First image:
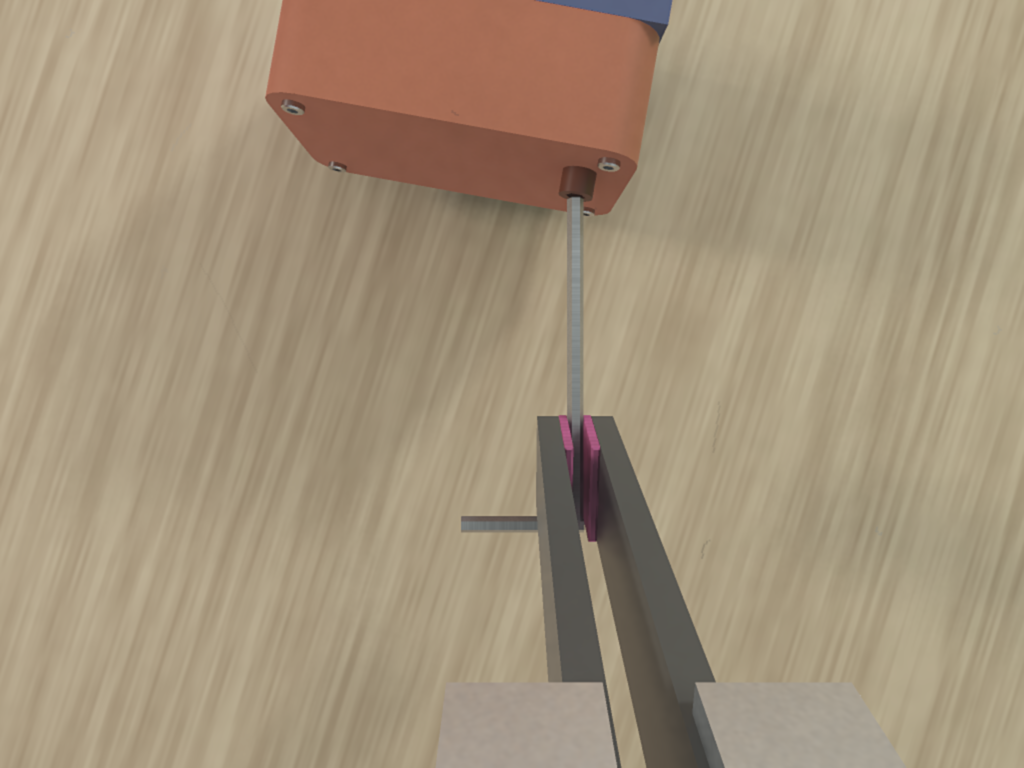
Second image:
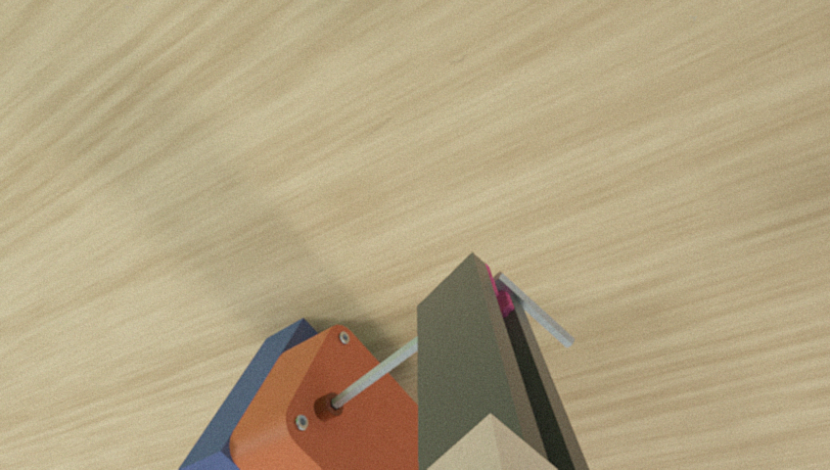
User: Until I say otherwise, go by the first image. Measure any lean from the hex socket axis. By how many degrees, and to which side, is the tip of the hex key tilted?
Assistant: 10° to the left
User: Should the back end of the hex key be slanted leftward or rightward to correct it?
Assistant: It should be slanted leftward.
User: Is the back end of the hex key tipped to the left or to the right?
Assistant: right
